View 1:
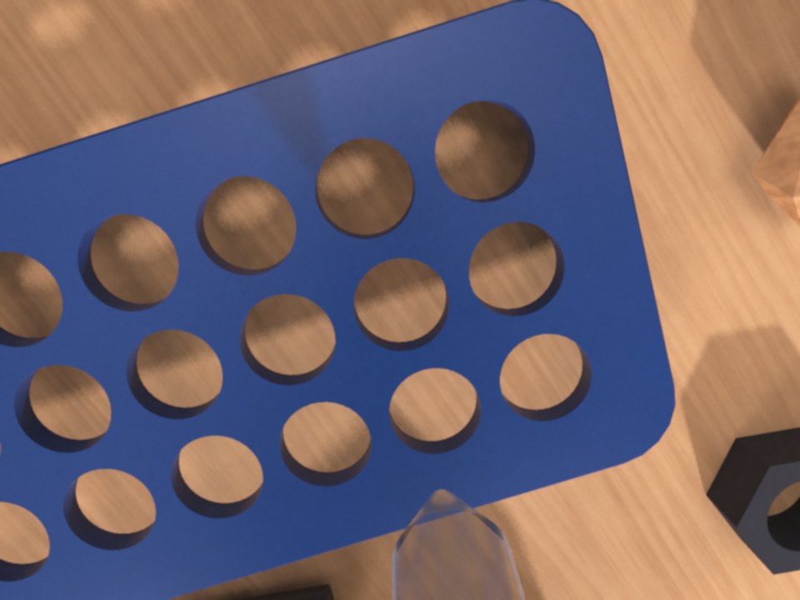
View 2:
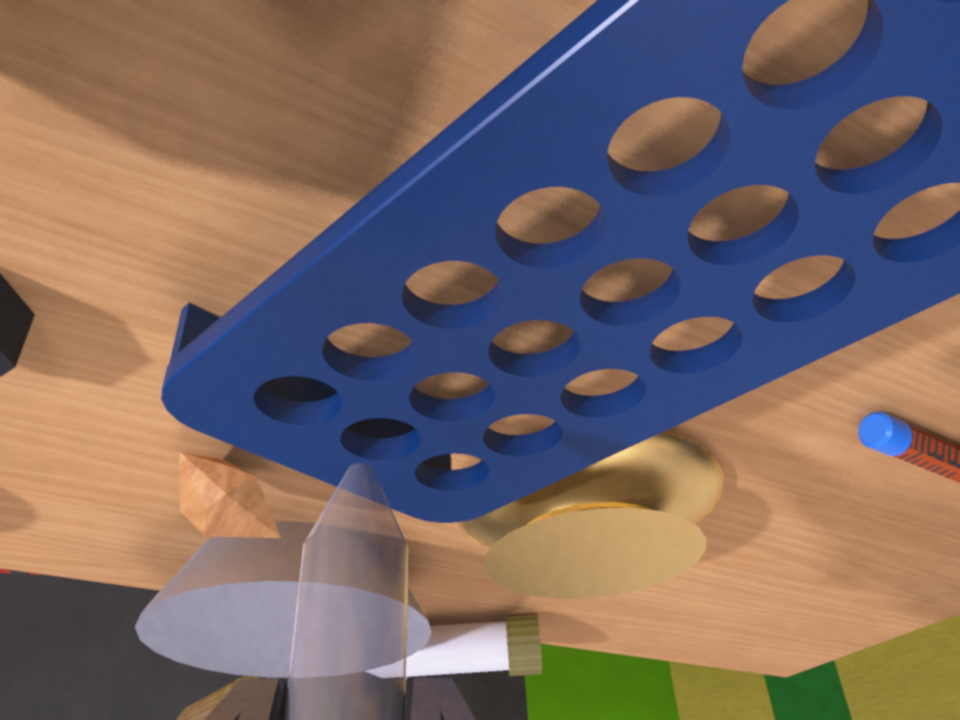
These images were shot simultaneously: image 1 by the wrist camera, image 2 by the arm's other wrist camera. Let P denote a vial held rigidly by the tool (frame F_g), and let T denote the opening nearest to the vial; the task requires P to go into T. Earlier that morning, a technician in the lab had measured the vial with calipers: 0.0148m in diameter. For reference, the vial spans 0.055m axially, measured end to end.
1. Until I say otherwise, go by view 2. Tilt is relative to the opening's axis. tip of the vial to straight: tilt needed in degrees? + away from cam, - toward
-3°
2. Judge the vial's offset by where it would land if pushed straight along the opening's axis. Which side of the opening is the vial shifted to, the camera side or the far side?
The camera side, 3.2 mm.
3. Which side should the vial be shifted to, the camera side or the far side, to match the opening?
The far side, 3.2 mm.
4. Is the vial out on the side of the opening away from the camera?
No
